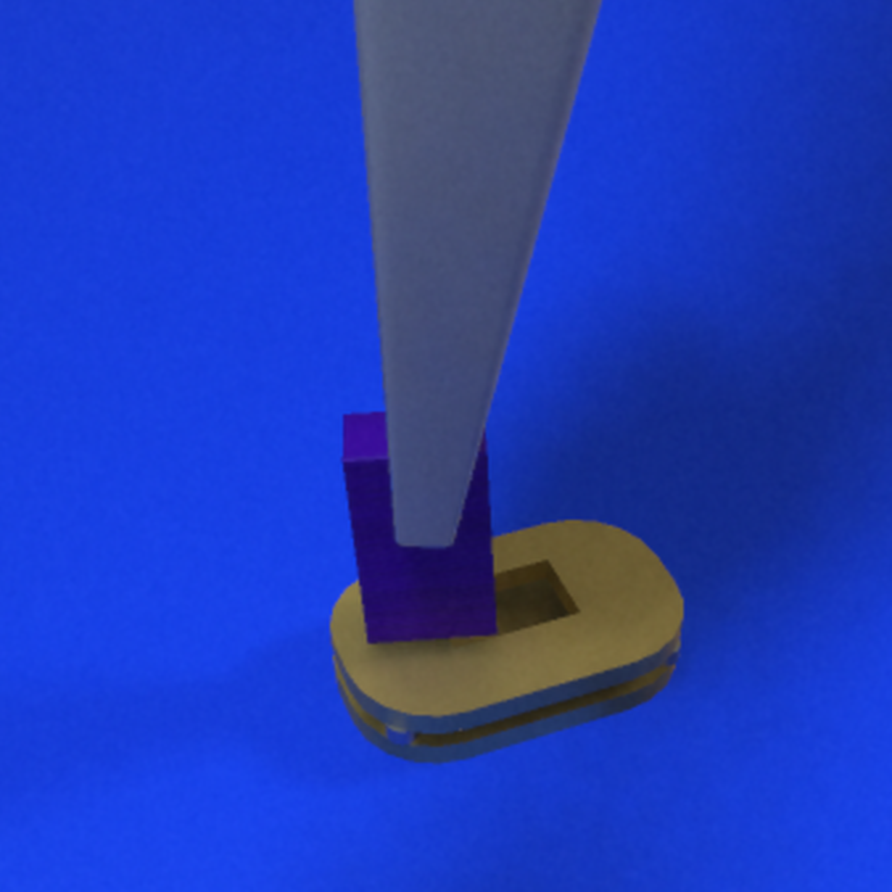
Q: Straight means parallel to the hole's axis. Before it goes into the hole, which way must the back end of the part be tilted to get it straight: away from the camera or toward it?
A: The back end must be tilted 4° toward the camera.
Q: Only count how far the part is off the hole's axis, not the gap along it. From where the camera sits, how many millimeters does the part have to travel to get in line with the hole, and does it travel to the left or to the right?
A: 11 mm, to the right
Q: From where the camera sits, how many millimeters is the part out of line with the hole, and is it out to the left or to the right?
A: 11 mm, to the left
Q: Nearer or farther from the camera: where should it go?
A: farther
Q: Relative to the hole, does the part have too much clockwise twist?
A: Yes.
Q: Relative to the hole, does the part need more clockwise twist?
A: No.
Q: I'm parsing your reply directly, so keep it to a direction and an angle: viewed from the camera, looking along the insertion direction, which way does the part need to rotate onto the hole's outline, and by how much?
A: counterclockwise 19°
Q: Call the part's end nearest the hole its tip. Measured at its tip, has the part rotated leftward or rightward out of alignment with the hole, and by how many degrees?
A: Rightward, 3°
